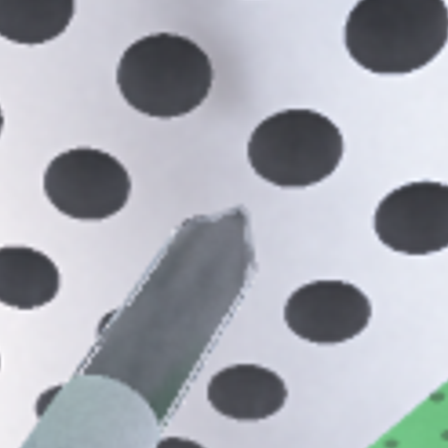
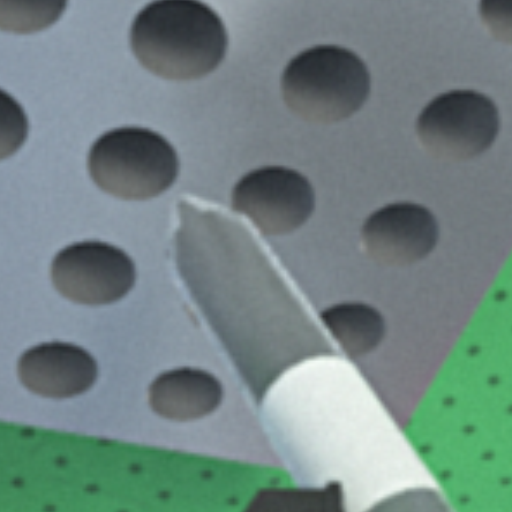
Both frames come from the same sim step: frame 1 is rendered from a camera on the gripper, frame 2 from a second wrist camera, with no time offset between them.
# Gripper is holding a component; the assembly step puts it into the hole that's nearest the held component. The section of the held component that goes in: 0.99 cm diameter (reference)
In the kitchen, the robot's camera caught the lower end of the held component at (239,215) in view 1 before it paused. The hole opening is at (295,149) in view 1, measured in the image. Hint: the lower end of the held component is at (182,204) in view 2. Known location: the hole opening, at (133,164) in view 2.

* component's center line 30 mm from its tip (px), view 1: (127,388)
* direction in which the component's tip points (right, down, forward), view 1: [0.48, -0.60, 0.64]
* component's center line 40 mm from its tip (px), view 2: (337,441)
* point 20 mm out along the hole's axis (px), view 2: (133,273)
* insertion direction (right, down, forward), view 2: [-0.19, -0.66, 0.72]
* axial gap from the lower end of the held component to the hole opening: 11.2 mm
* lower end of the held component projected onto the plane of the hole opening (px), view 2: (179,146)
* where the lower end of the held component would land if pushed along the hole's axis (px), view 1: (242,157)
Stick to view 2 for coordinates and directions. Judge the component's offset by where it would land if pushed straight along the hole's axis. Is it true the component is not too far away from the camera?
Yes
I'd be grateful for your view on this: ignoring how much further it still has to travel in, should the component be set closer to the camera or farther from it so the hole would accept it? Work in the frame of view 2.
farther
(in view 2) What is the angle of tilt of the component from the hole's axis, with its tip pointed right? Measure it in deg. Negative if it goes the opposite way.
-18
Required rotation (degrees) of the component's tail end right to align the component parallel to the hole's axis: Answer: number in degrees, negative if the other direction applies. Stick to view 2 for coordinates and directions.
-18
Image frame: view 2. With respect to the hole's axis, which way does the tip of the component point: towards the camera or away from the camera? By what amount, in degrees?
away, 3°
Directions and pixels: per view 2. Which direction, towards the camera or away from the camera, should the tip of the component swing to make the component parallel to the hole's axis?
towards
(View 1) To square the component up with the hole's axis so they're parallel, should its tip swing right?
no
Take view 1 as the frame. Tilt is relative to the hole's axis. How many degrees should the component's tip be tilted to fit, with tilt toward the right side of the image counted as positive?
-18°
